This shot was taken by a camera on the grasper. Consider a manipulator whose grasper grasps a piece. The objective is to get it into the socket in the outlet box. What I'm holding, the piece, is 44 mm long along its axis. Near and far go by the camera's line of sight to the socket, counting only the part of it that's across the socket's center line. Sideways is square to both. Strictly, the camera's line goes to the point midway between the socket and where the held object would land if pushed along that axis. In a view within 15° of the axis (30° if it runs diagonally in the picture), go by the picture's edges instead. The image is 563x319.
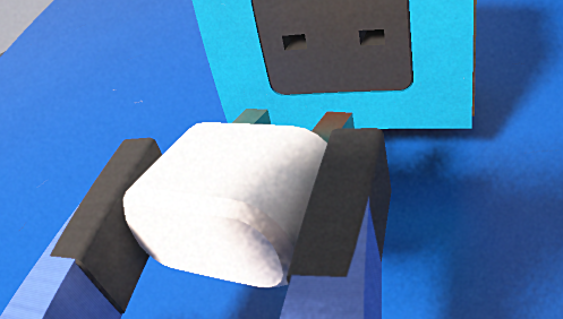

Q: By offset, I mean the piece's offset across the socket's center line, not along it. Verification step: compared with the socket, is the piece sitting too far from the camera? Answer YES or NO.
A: YES
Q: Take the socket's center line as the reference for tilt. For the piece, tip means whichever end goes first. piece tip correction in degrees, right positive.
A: -9
